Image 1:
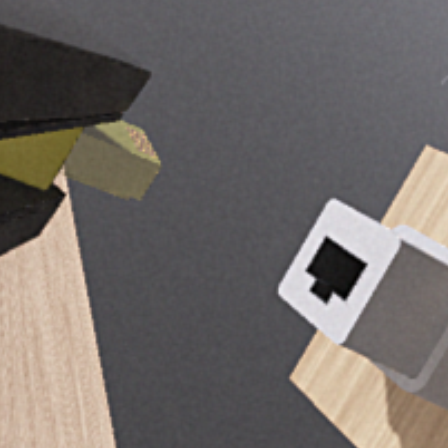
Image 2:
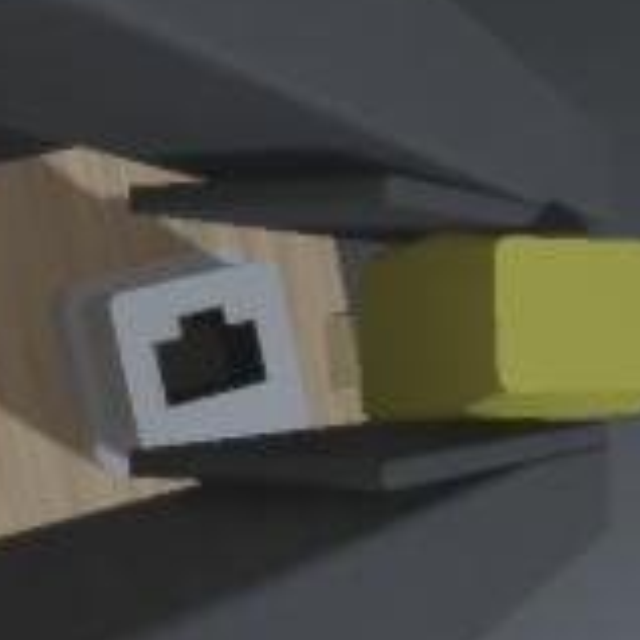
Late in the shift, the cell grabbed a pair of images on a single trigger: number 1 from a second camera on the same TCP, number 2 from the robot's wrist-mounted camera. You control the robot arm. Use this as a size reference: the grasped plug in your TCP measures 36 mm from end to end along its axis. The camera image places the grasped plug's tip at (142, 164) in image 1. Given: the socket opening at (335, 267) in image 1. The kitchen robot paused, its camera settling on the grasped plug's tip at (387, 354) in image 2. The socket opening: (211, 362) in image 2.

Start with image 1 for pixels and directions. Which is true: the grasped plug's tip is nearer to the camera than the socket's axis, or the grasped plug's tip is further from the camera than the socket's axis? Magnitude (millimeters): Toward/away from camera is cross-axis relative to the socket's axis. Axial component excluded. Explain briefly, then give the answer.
Image 1: leading end at (142, 164), socket at (335, 267)
Image 2: leading end at (387, 354), socket at (211, 362)
Let g be the gap along the axis, d the offset away from image 1's camera, and s the offset downward in image 1
s ≈ -0.6 mm
In image 1 it looks 31.7 mm out along the axis: 0.77 g + 0.64 d = 31.7
In image 2 it looks 15.6 mm out along the axis: 0.28 g + 0.88 d - 0.38 s = 15.6
Solving: g = 36.2 mm, d = 5.9 mm
So: further, 5.9 mm

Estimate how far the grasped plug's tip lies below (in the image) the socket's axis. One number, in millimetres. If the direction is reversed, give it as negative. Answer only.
-0.6

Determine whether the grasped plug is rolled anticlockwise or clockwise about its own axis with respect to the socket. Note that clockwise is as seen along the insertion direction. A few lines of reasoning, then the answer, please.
Across its leading end, its midline runs from (129, 187) to (156, 141)
Matched to the socket, that would run from (130, 189) to (154, 138)
So it's rolled about 13° clockwise
So: clockwise

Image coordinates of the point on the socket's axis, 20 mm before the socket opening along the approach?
(240, 219)

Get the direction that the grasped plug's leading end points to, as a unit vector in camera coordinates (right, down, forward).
[0.88, 0.37, 0.31]

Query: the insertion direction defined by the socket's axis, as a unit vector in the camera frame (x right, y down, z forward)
[0.84, 0.44, 0.32]

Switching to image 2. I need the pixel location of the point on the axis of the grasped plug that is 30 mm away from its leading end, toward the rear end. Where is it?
(543, 323)

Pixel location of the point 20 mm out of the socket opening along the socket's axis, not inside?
(268, 366)

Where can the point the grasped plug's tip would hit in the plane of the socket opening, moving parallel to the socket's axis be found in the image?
(261, 349)

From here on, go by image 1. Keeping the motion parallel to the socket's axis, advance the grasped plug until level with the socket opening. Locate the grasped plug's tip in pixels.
(315, 253)
